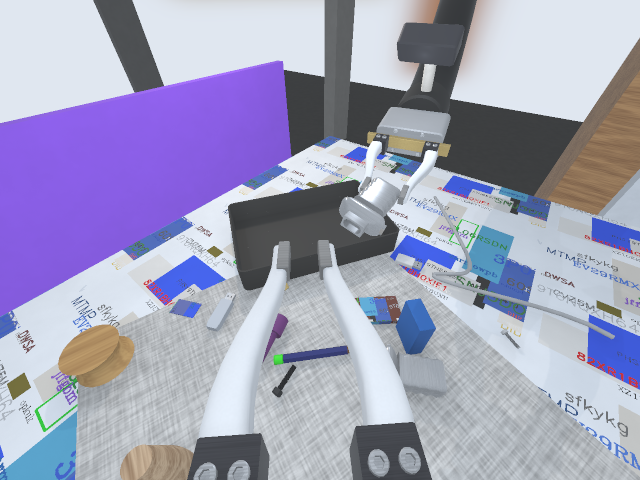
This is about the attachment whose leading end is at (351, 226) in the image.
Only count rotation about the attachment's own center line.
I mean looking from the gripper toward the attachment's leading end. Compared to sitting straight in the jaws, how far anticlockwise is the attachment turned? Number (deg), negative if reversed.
15
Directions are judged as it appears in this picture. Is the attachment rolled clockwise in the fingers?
yes
